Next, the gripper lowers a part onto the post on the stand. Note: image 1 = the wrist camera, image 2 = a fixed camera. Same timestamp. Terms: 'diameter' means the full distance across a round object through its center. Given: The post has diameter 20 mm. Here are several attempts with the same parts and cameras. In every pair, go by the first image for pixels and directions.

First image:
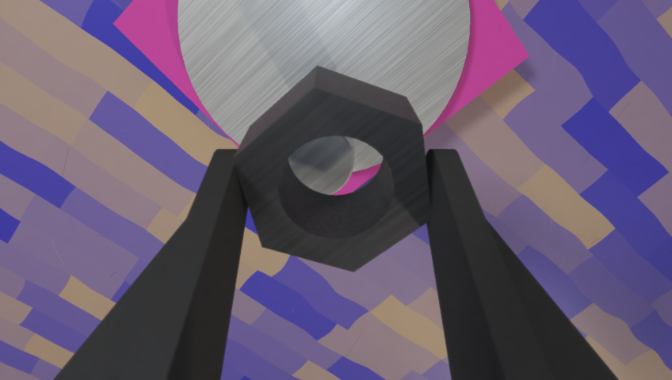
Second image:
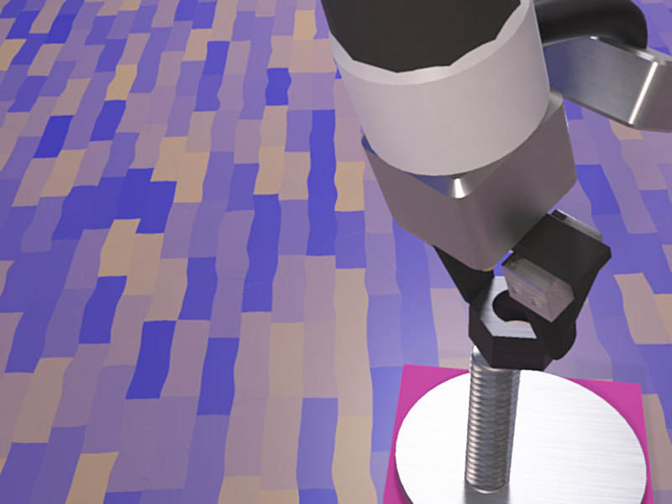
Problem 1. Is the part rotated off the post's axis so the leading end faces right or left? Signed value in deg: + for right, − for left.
-0.6
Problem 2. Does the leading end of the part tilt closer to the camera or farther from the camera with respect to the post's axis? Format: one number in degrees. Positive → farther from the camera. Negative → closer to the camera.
-2.6

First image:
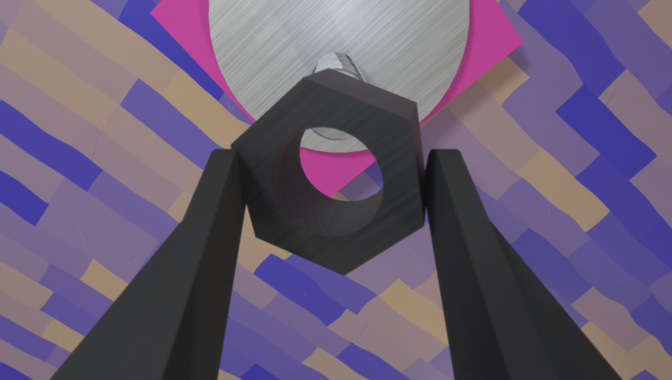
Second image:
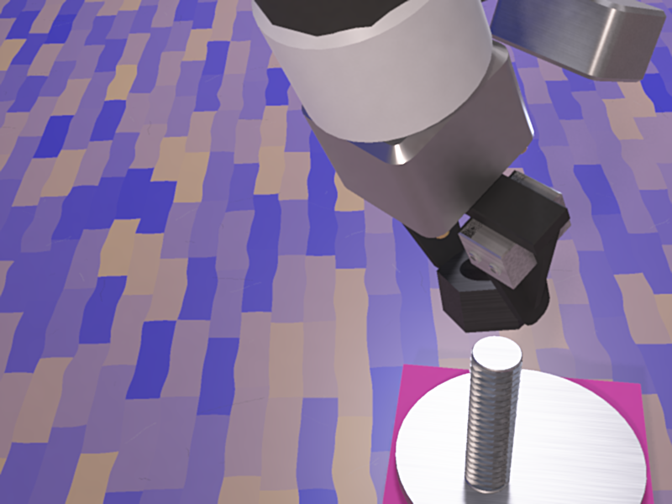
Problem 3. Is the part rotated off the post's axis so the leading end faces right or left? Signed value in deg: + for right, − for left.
13.4
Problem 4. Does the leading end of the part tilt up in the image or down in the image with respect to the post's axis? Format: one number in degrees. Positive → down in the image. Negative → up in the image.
-0.3

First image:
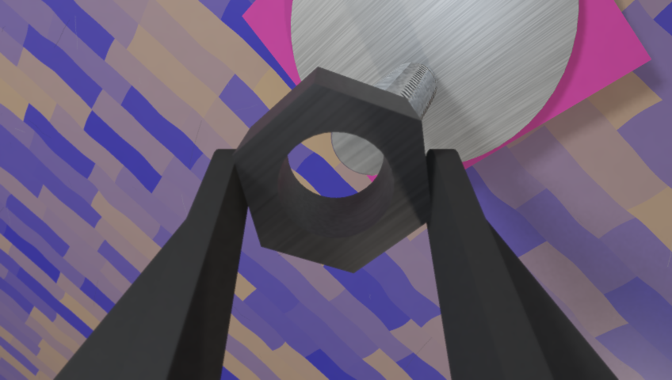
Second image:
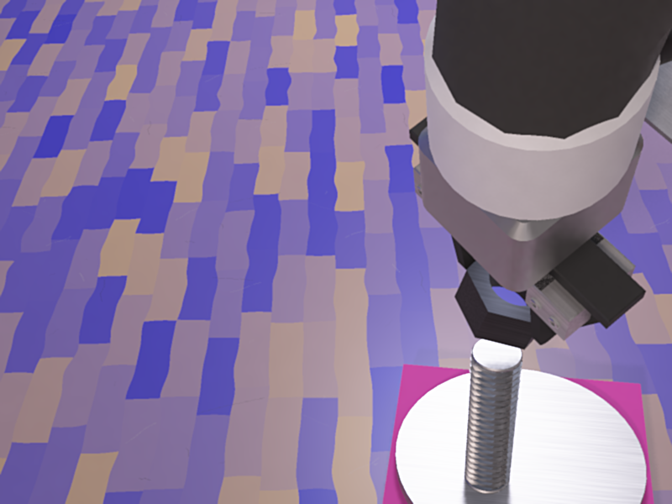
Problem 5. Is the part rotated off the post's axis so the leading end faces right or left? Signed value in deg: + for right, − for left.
-18.7
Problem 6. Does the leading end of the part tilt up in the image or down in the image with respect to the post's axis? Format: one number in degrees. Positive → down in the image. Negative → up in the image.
-0.1

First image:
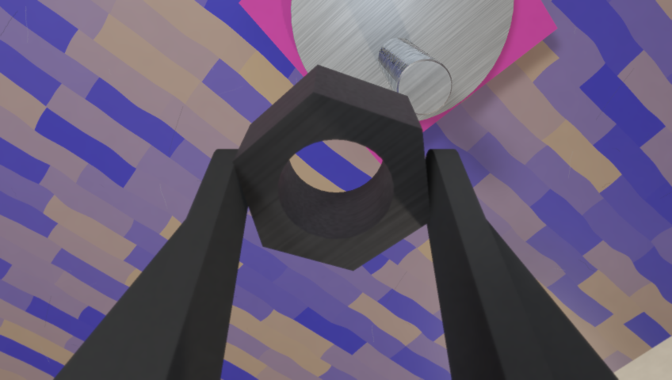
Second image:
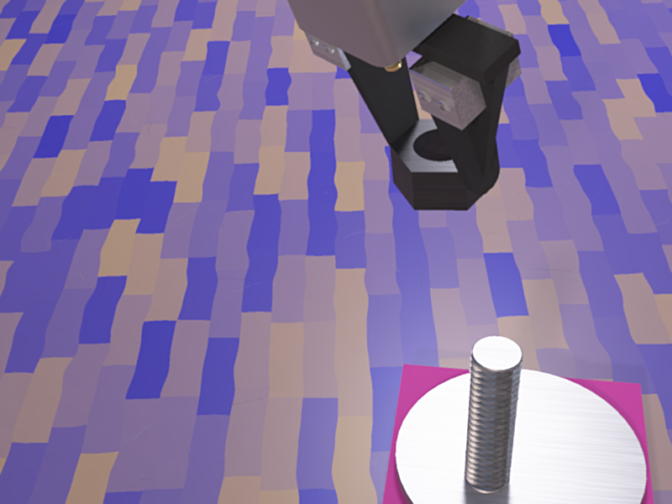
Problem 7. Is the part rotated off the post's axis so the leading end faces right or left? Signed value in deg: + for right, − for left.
0.3
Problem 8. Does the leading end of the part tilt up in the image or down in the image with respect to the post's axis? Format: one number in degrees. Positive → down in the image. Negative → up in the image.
-5.3
